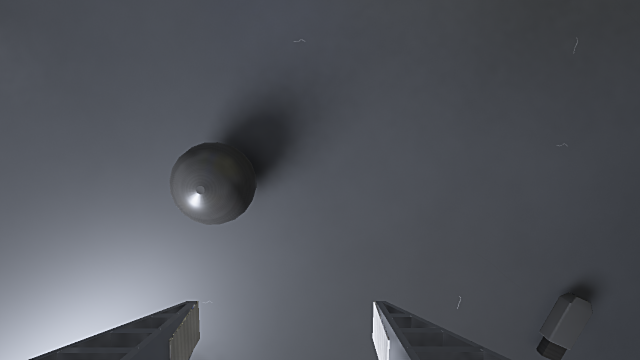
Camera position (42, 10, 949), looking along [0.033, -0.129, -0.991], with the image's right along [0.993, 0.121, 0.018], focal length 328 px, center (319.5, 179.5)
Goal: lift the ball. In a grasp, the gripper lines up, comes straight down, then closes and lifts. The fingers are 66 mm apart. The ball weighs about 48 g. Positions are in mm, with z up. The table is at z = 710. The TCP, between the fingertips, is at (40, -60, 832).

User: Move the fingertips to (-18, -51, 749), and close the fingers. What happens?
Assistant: It slips out as the fingers close.

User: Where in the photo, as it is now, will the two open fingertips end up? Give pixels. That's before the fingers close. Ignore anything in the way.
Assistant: (152, 223) and (259, 223)

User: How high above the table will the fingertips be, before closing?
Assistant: 39 mm
